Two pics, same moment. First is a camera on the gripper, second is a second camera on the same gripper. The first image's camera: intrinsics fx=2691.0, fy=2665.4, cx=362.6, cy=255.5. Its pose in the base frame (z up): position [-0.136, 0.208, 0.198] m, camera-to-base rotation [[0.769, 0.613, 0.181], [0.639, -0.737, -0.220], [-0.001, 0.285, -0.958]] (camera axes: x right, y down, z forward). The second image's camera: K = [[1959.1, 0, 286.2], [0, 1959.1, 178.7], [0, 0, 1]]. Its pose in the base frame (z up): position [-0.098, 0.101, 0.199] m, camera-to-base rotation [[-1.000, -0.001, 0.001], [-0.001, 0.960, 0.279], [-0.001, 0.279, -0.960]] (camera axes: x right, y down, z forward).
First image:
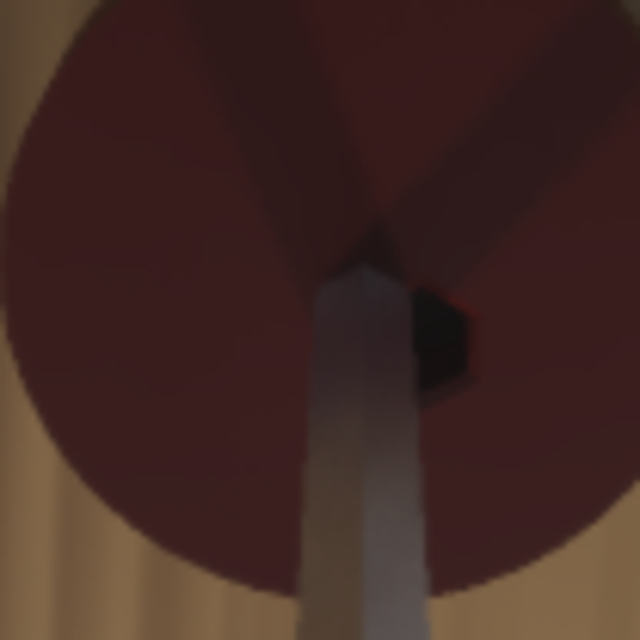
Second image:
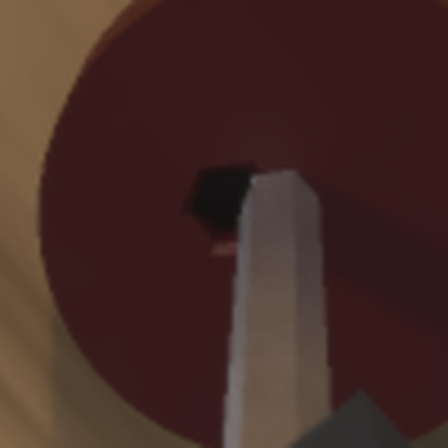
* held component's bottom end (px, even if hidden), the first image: (363, 313)
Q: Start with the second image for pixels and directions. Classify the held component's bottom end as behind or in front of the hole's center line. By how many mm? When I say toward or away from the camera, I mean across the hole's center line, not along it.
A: 1.0 mm in front
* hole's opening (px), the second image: (232, 209)
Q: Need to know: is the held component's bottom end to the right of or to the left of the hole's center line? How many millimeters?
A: 4.9 mm right
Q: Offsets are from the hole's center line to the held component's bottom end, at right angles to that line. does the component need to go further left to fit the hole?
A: yes
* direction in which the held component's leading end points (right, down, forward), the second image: [0.00, -0.28, 0.96]
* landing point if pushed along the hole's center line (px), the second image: (280, 203)
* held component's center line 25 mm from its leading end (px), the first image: (363, 426)
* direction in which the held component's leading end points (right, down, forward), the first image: [0.00, -0.28, 0.96]
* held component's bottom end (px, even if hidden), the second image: (280, 203)
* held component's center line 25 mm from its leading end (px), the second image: (279, 284)
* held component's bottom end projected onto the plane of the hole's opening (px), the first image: (363, 312)
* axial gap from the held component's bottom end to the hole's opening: 0.2 mm
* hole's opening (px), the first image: (419, 345)
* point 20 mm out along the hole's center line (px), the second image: (226, 272)
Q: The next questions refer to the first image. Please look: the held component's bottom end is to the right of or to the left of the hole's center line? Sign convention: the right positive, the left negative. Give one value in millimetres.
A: -4.2
